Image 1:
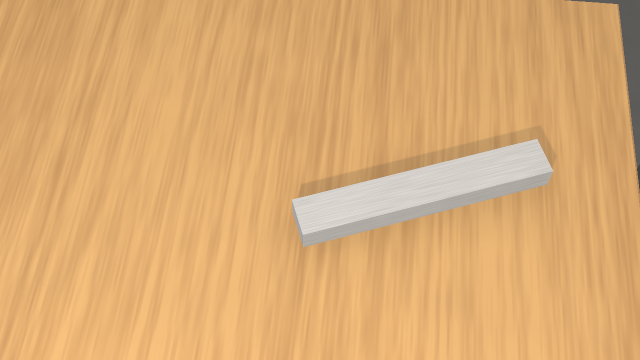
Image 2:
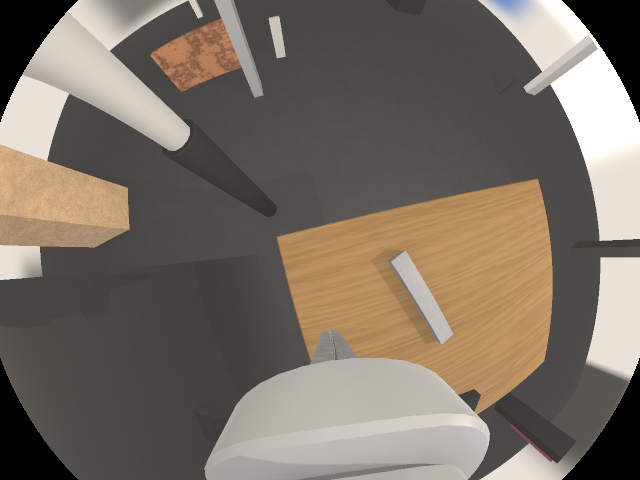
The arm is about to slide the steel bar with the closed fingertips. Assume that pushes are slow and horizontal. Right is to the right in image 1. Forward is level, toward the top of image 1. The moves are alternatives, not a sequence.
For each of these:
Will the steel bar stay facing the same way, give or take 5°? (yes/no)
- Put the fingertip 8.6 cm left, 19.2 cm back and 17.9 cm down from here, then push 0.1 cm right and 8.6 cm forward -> no
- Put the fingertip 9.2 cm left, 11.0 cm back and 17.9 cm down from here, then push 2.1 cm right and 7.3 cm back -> no
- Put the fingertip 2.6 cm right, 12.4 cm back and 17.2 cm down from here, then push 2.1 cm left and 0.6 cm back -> yes
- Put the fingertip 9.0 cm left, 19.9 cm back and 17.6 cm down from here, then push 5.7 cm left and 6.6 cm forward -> no
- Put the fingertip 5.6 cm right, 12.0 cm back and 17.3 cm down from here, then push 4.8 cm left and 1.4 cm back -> yes
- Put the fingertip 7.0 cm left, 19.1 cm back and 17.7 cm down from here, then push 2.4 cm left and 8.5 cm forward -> no
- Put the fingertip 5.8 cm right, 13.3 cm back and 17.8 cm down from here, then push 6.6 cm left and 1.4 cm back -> yes
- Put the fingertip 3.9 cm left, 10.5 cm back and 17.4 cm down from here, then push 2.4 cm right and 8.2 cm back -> no
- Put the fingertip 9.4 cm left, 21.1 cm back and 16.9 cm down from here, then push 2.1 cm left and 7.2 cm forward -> no
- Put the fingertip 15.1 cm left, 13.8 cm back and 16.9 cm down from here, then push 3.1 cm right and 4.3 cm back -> no
